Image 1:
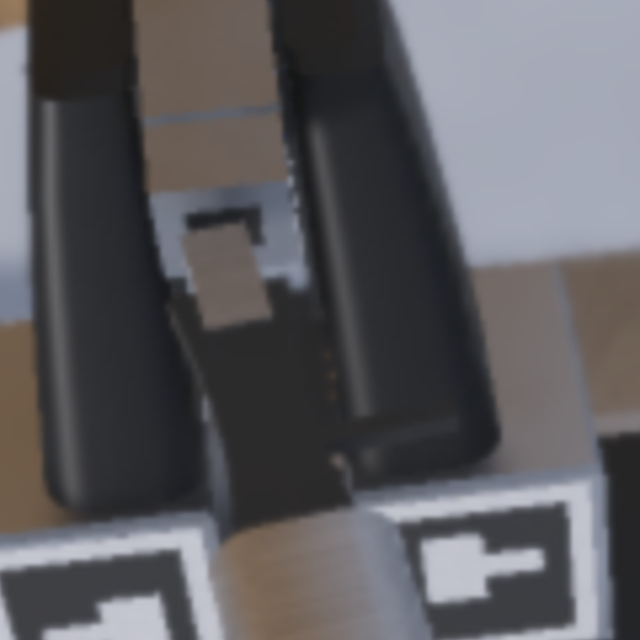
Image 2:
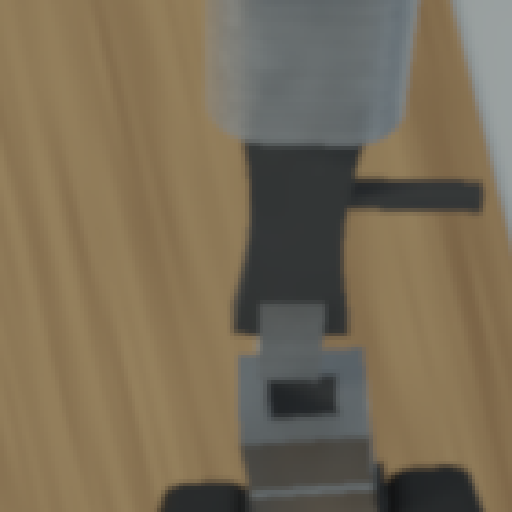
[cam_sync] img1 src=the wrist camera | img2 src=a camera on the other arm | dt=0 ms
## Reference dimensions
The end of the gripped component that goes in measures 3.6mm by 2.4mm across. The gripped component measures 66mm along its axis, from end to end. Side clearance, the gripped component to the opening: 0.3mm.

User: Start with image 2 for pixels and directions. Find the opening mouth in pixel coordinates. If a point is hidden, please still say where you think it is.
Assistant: (302, 395)
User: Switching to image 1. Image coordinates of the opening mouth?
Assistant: (226, 229)
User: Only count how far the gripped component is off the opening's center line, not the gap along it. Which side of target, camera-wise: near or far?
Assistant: Near.
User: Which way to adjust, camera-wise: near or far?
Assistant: Far.
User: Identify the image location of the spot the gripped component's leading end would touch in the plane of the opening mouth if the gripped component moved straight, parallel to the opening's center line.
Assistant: (212, 218)
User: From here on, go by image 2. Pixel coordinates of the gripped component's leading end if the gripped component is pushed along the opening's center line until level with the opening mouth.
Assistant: (290, 383)
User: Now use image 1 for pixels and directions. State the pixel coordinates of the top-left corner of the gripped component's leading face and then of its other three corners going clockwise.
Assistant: (178, 233), (244, 220), (249, 252), (184, 265)
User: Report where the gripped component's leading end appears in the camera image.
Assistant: (214, 243)
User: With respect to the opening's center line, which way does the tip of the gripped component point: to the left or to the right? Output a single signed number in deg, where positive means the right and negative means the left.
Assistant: -7
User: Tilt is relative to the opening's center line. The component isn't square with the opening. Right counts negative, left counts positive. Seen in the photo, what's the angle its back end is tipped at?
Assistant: -7°
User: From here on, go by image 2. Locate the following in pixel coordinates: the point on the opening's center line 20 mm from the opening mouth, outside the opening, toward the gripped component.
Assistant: (268, 183)
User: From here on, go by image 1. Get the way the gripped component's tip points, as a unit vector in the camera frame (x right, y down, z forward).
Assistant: [-0.31, -0.78, 0.55]
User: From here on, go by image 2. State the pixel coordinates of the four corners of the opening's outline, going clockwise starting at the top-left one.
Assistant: (267, 377), (335, 373), (337, 413), (268, 418)
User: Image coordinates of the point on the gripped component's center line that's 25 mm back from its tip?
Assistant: (306, 77)
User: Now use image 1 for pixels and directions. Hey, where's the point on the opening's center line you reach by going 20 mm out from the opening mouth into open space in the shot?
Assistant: (252, 497)
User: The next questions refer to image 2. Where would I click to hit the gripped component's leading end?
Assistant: (287, 365)
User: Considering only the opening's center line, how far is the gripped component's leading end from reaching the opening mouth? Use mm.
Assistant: 1.9 mm
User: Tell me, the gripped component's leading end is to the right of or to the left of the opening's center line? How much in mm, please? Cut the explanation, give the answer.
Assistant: left, 0.6 mm
